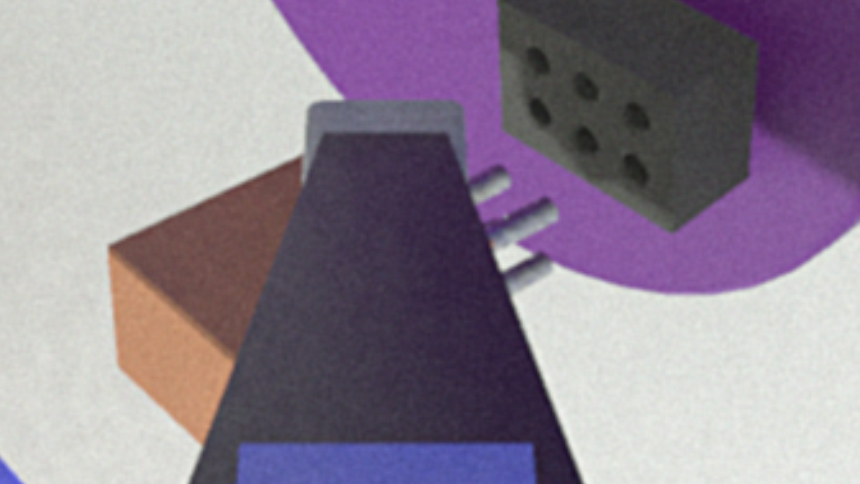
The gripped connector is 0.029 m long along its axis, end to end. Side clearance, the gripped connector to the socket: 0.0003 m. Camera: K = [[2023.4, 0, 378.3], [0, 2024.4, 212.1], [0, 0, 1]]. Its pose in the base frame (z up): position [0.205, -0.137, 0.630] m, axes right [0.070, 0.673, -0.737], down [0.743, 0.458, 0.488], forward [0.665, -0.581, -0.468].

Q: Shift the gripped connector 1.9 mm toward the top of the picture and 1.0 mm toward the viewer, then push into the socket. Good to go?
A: No. Tilt the gripped connector's back end 6 degrees toward the bottom of the picture and 3 degrees away from the viewer, pivoting on its tip. Then make that move, and slide it straight in.
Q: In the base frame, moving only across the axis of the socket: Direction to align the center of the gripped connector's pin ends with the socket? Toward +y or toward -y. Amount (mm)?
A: -y, 0.8 mm
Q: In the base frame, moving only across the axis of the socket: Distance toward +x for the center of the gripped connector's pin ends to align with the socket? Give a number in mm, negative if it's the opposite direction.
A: -2.0
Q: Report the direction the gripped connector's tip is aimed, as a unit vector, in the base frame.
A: [0.11, 0.05, -0.99]
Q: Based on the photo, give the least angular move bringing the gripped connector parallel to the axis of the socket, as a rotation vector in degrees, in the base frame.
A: [-3, 6, 0]
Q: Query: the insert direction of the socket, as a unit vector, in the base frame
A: [0.00, 0.00, -1.00]
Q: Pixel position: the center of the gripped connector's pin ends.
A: (499, 203)
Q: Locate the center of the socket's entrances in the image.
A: (584, 115)
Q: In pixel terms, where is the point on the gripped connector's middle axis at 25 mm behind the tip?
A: (229, 342)
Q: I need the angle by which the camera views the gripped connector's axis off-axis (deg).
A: 56 degrees
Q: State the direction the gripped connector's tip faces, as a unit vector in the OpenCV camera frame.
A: [0.77, -0.38, 0.51]
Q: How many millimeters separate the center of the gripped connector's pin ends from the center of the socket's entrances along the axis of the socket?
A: 10.0 mm
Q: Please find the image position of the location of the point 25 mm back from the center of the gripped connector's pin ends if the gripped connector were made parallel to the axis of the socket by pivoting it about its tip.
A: (242, 379)
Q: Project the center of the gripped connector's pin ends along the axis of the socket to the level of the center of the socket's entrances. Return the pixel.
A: (591, 140)
